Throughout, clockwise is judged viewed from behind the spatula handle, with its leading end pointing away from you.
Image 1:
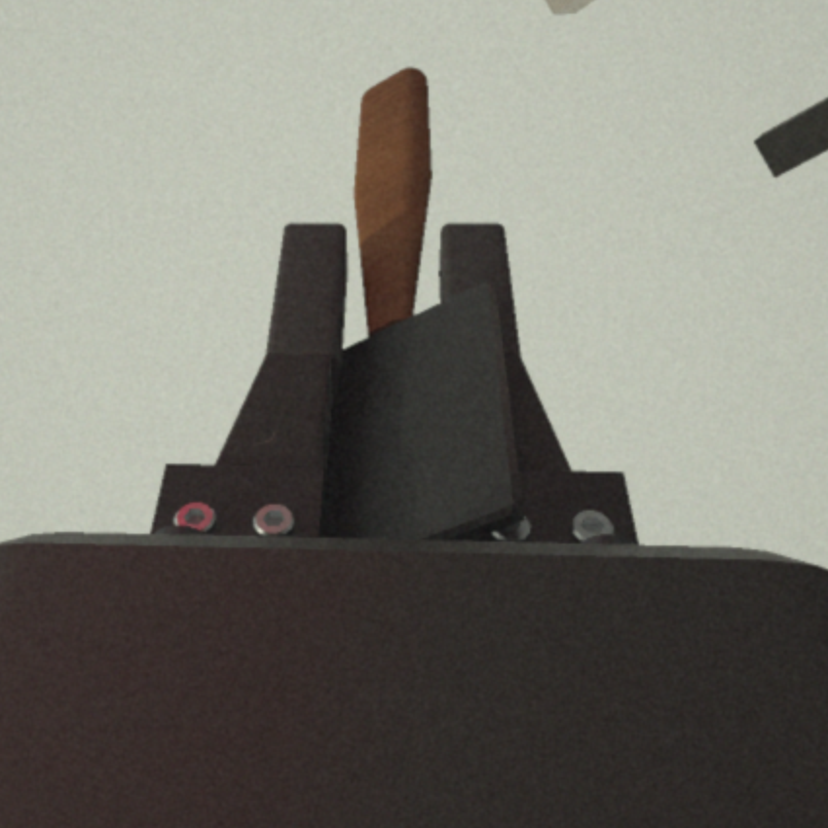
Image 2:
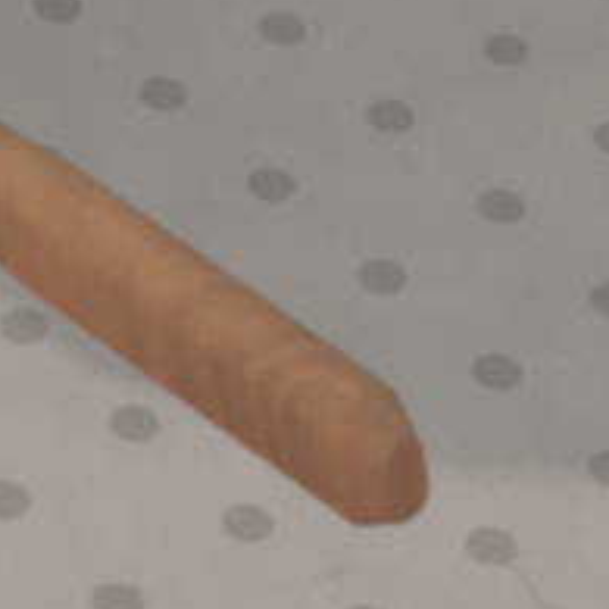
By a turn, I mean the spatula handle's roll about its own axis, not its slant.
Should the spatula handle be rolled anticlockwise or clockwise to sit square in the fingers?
clockwise

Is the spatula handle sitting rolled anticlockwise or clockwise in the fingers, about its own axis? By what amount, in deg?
anticlockwise, 31°

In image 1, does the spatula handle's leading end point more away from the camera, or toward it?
away
